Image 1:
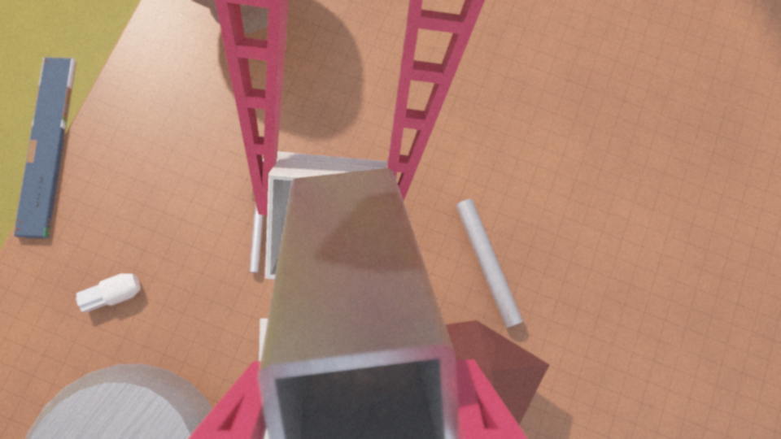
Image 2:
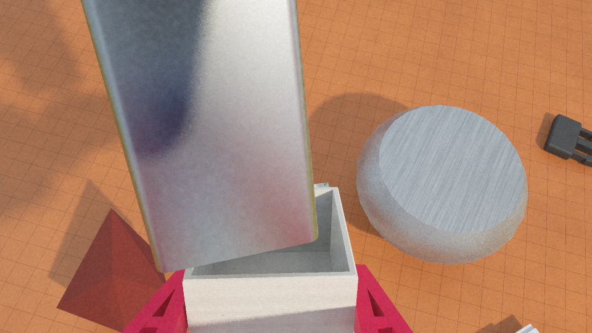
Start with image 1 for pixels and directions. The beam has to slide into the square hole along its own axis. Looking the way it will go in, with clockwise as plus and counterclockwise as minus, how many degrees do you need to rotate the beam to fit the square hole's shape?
+10°
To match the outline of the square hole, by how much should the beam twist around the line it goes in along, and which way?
Clockwise, 10°.
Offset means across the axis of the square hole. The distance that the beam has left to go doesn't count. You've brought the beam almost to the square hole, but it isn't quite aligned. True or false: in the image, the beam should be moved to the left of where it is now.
True
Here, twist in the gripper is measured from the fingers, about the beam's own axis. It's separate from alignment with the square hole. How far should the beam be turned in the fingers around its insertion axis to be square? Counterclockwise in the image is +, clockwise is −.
-4°
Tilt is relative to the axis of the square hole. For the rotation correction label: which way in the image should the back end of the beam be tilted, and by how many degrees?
Left, 6°
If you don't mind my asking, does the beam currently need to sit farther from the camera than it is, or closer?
farther
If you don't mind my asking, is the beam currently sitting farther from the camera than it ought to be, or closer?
closer
